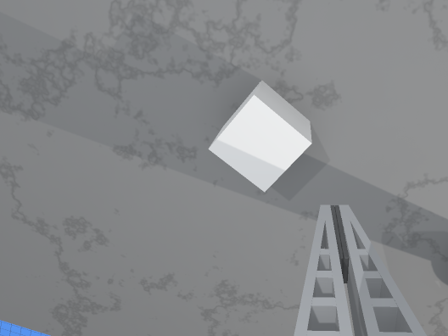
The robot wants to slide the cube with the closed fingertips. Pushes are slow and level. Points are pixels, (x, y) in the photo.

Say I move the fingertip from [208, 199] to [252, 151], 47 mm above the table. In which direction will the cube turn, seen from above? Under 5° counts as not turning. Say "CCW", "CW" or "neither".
neither
